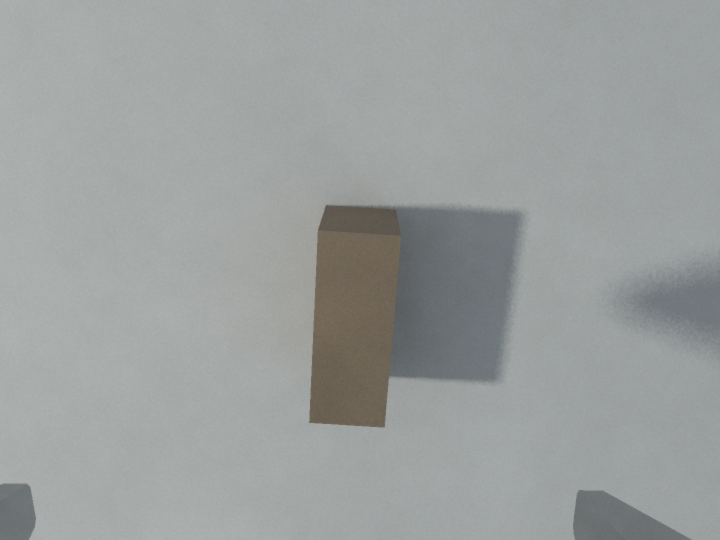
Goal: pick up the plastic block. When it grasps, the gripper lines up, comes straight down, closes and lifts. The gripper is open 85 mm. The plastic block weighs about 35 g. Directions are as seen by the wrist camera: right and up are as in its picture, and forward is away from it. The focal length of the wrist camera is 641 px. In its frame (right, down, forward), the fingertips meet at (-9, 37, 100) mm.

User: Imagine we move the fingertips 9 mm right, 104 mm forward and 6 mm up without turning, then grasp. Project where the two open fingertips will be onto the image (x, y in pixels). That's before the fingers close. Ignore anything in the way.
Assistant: (226, 364) and (492, 366)

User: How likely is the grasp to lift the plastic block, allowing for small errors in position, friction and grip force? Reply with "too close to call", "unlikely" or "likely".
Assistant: likely
